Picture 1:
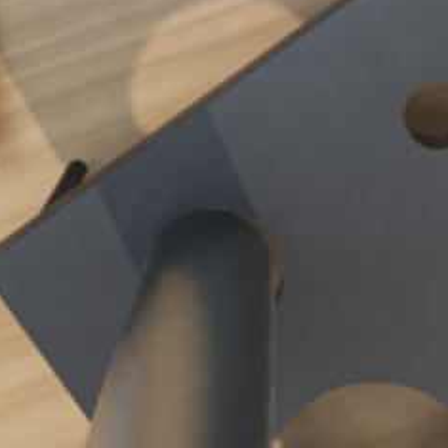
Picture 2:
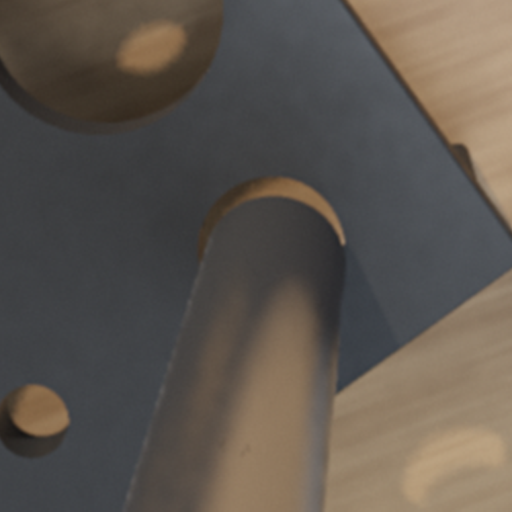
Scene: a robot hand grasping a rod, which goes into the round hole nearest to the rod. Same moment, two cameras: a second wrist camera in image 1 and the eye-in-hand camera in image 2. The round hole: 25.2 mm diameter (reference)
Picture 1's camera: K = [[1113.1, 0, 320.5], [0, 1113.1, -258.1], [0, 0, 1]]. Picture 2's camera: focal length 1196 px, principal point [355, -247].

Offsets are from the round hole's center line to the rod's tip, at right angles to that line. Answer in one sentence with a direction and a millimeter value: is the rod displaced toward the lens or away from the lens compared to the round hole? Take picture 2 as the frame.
It is displaced 1 mm away from the lens.
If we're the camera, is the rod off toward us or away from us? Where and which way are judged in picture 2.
away from us
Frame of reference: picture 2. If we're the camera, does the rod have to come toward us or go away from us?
toward us
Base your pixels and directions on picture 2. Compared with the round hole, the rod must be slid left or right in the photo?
Left
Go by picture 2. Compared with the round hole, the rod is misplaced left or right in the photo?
Right
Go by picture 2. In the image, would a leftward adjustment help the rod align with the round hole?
Yes
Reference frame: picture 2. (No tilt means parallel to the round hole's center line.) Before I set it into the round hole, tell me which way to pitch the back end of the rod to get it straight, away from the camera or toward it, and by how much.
Toward the camera by 6°
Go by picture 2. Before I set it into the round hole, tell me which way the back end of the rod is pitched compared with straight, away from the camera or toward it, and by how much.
Away from the camera by 6°
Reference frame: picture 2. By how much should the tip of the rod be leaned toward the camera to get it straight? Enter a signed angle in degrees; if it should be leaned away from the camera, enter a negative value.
-6°
